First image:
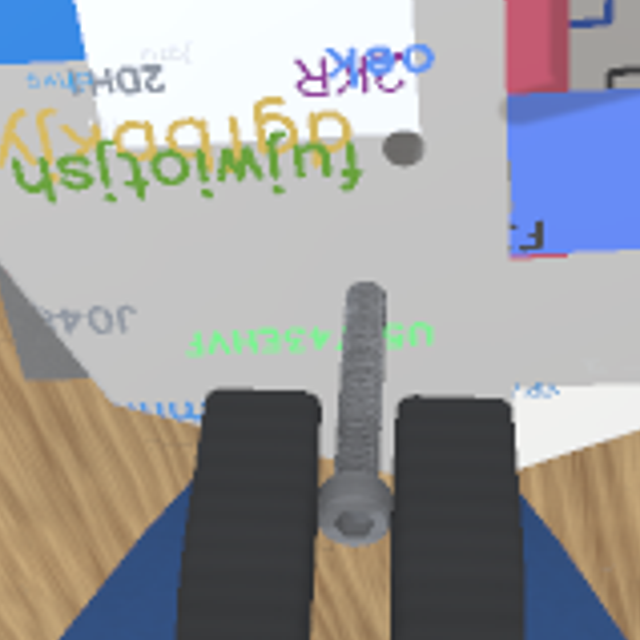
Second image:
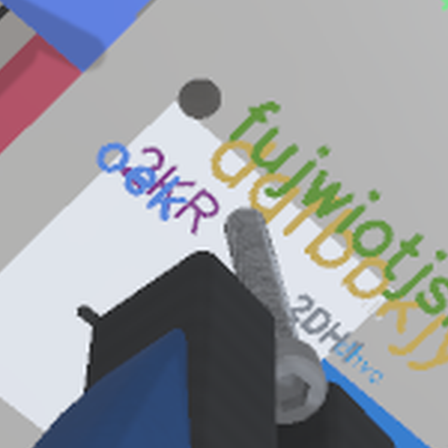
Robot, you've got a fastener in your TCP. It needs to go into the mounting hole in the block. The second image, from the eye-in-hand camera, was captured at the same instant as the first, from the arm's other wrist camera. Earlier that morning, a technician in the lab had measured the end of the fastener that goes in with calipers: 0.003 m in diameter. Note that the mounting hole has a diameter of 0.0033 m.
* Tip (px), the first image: (366, 296)
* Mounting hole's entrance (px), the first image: (403, 148)
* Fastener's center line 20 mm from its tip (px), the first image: (355, 498)
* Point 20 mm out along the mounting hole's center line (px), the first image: (400, 316)
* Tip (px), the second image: (245, 225)
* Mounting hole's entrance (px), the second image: (199, 98)
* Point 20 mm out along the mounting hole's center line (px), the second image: (226, 211)
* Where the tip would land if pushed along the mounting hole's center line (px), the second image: (219, 122)
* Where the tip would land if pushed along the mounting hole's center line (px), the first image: (371, 145)
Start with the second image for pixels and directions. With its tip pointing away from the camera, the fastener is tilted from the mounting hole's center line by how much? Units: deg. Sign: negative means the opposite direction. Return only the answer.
-0.5
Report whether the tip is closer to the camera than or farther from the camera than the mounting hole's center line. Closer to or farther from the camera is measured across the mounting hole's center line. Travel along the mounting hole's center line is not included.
Farther
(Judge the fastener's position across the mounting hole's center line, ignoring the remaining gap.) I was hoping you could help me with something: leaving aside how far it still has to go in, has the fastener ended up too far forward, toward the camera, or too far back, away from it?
back
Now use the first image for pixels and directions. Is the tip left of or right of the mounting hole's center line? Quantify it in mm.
Left, 2.5 mm
